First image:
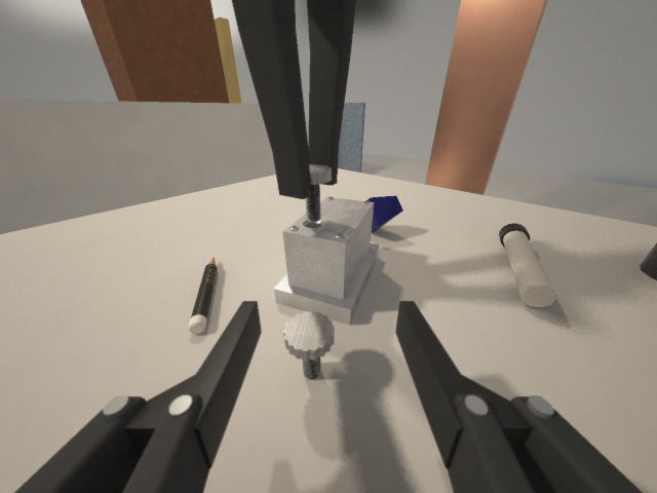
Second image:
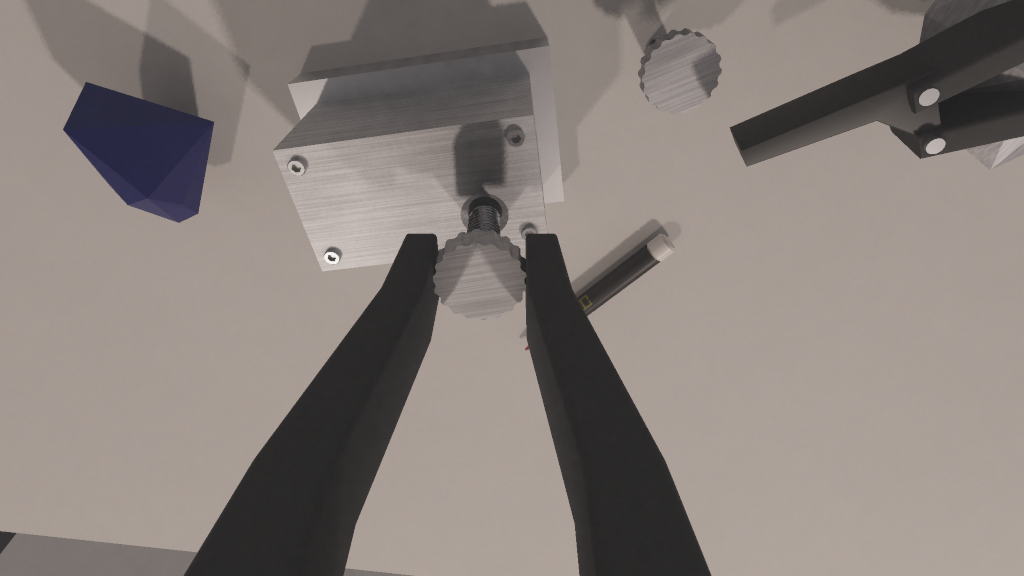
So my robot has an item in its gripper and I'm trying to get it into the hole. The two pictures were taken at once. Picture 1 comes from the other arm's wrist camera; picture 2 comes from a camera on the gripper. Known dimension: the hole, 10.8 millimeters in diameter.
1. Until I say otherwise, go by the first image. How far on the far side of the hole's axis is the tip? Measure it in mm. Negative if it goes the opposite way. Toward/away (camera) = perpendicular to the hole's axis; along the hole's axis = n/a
-0.3
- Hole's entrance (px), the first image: x=313, y=223
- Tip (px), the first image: x=313, y=219
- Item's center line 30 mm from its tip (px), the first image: x=311, y=173
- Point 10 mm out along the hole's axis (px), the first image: x=313, y=209
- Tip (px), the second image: x=484, y=219
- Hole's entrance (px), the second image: x=484, y=215
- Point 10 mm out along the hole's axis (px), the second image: x=483, y=231
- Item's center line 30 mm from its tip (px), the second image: x=480, y=276
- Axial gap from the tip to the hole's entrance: 3.1 mm
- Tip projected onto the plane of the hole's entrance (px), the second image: x=485, y=214
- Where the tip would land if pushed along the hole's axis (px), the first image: x=313, y=223
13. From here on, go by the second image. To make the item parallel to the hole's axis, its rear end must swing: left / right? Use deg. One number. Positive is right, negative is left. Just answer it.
0
